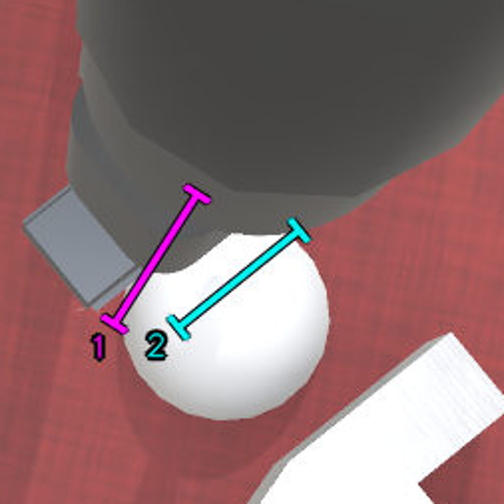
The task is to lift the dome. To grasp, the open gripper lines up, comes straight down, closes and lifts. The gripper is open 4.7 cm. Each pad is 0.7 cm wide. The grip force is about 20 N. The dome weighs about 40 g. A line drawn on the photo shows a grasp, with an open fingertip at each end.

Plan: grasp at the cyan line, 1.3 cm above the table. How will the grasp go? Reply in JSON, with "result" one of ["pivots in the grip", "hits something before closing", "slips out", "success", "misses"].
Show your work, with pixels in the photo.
Open fingertips: (178, 327) and (299, 230)
Way in: a finger hits the dome at (188, 329).
Answer: {"result": "hits something before closing"}
